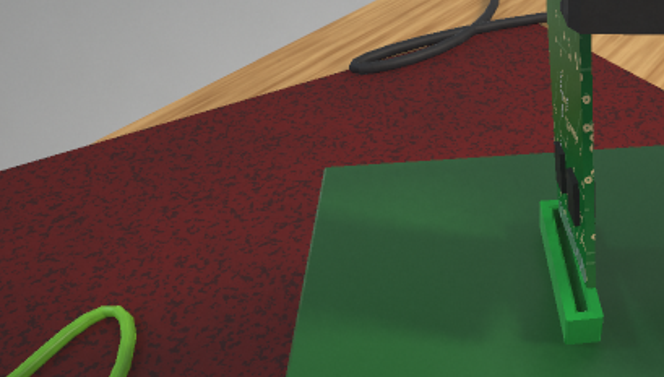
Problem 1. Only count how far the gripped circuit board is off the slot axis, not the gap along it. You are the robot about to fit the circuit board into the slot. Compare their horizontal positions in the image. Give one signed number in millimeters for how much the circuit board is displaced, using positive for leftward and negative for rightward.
-1 mm
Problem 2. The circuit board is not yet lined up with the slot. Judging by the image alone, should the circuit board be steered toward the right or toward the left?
Toward the left
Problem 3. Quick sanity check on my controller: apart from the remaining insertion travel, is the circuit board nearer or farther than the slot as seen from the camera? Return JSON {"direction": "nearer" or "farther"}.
{"direction": "nearer"}
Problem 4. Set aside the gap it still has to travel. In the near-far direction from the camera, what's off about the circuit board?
It's too near the camera.
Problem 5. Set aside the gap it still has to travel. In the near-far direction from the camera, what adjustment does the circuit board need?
Move it farther from the camera.
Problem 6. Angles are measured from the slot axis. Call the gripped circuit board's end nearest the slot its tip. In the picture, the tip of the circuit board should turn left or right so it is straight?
left
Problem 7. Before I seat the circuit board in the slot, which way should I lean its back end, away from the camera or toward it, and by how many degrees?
Toward the camera, by 11 degrees.
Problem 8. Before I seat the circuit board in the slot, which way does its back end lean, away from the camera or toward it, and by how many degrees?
Away from the camera, by 11 degrees.
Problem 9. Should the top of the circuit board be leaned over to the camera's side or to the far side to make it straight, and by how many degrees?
To the camera's side, 11 degrees.
